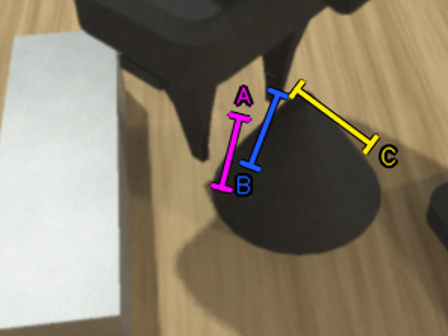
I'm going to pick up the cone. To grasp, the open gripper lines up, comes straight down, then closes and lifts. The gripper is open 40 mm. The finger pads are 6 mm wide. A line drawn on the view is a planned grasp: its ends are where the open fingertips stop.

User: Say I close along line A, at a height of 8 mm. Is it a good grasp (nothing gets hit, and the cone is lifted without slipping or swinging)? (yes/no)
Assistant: no
